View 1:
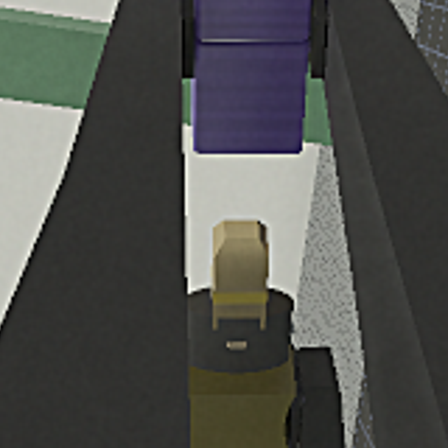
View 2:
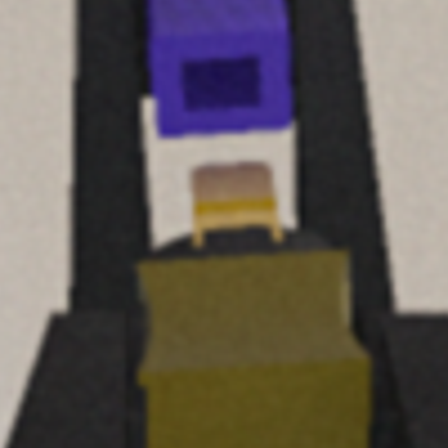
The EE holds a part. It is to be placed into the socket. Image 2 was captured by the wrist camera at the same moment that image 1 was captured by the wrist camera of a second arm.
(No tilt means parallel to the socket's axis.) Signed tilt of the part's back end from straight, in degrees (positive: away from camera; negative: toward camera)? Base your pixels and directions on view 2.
-7°
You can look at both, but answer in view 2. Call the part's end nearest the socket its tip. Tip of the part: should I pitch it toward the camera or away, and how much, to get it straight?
Toward, 7°
